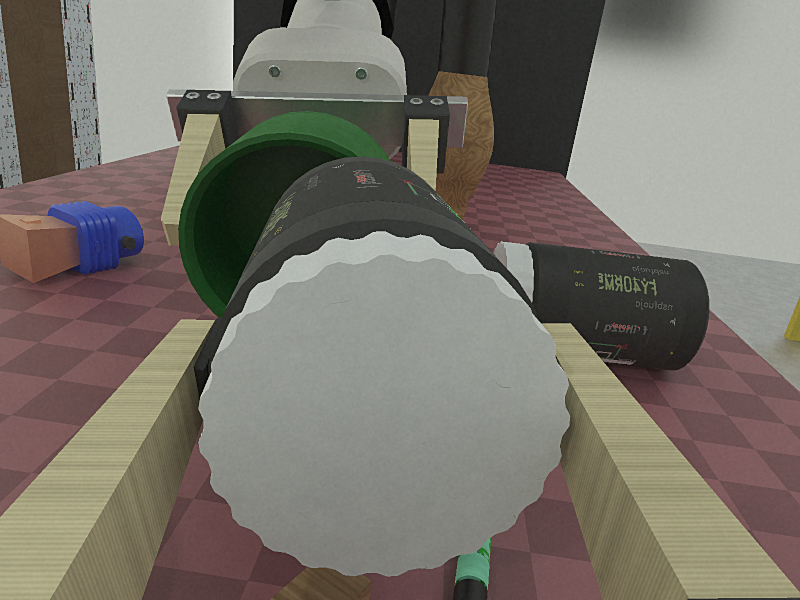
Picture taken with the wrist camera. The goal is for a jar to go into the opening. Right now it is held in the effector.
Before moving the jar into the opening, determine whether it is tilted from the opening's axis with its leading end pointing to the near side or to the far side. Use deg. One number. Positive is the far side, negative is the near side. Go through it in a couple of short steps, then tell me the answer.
Leading end at (361, 252)
50 mm back along its center line: (371, 317)
If it were straight, that would be at (353, 334)
The difference has a component of 20.2 px to the near side
At about 4.21 px/mm, that's 20.2 / 4.21 = 4.8 mm
Its rear end leans asin(4.8 / 50) = 6° that way, so its leading end points to the far side
Answer: 6
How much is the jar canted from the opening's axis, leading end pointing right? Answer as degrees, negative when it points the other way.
-3
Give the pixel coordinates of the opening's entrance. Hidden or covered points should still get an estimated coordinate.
(294, 249)
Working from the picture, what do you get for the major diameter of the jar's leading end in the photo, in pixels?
175 px
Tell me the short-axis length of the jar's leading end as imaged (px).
168 px
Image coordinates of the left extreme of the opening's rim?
(192, 223)
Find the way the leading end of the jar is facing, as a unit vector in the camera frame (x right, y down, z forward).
[-0.11, -0.35, 0.93]
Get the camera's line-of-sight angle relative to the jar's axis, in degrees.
16°
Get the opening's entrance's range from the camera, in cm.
17.3 cm
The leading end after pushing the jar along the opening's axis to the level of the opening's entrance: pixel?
(361, 248)
